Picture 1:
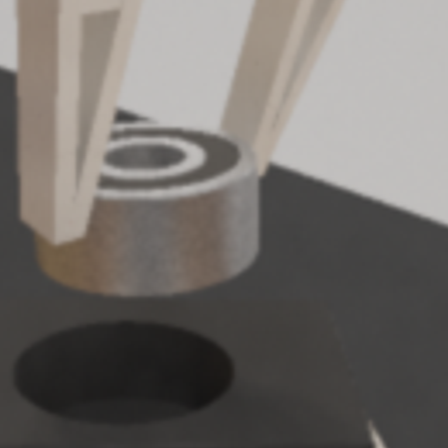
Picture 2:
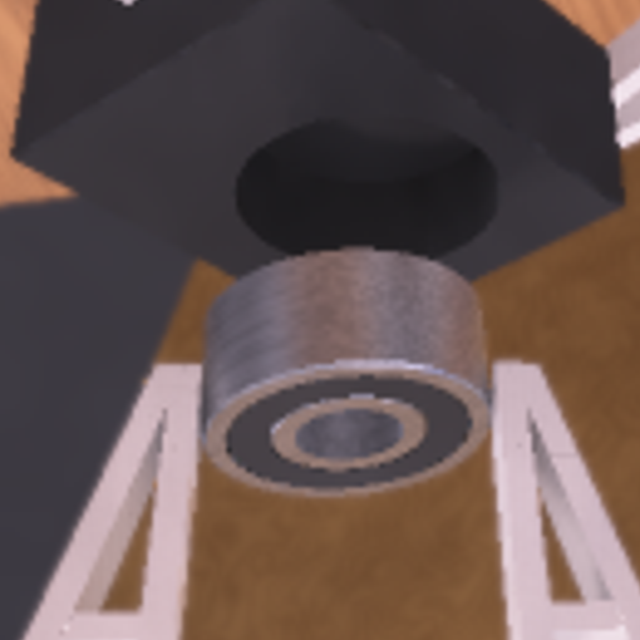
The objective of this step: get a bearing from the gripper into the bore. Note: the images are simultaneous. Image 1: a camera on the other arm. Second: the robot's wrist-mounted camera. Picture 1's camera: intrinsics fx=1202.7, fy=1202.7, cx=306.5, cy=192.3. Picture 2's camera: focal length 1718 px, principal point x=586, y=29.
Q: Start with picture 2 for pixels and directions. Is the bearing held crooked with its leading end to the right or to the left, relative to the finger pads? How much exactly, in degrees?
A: left, 3 deg

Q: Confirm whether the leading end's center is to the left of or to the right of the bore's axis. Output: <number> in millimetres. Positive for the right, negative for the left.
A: -2

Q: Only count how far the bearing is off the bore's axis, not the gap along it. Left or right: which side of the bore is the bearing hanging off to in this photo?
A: left

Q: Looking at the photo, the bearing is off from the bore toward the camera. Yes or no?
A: Yes

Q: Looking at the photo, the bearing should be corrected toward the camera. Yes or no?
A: No

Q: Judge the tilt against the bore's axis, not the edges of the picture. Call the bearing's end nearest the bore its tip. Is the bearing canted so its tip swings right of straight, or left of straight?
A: Left

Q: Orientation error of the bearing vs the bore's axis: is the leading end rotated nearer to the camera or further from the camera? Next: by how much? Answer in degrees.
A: nearer, 1 deg
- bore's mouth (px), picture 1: x=124, y=368
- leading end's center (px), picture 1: x=148, y=247
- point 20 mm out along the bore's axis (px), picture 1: x=126, y=214
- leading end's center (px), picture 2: x=344, y=324
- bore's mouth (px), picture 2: x=369, y=196
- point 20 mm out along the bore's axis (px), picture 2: x=368, y=372
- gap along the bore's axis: 16 mm
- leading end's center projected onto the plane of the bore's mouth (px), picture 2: x=346, y=189
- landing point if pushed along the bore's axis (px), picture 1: x=146, y=365

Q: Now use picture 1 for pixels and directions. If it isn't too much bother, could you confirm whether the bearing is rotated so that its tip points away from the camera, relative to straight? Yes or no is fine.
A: Yes

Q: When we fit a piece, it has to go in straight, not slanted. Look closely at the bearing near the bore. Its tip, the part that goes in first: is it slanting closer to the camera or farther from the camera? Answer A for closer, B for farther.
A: B
